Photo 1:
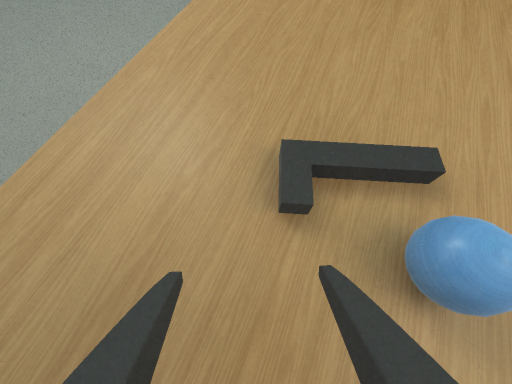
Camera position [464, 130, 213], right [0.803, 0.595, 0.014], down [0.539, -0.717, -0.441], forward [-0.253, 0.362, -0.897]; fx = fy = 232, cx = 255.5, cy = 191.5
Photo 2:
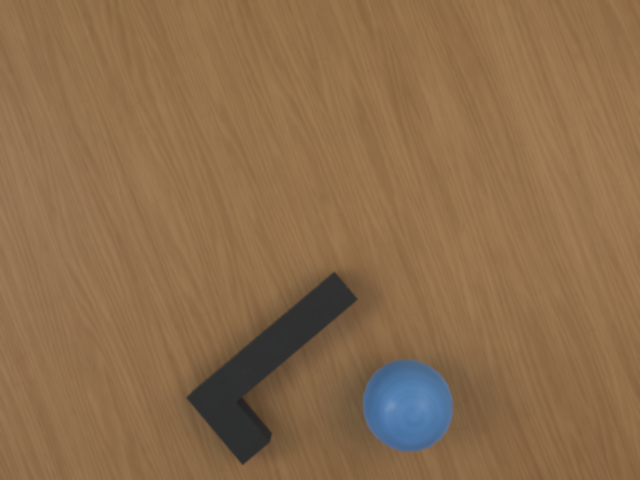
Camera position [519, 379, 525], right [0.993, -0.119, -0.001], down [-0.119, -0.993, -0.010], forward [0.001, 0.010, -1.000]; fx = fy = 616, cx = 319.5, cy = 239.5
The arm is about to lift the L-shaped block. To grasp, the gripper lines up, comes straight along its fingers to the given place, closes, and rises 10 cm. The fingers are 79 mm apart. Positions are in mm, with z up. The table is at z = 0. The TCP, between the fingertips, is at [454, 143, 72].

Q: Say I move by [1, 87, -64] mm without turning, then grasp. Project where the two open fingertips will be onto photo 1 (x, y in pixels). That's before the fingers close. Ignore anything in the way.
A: [265, 207] and [347, 204]

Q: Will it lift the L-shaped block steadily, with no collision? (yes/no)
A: yes

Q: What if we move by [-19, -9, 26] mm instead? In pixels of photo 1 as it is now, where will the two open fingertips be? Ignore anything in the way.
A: [124, 260] and [288, 254]

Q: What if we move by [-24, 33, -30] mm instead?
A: [201, 224] and [303, 220]

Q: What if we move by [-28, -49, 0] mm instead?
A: [77, 320] and [227, 313]

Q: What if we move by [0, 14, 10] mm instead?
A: [194, 253] and [334, 247]

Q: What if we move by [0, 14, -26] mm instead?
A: [206, 263] and [319, 259]

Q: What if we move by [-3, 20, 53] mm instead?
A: [176, 214] and [369, 208]

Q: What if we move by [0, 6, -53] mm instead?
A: [205, 277] and [305, 273]
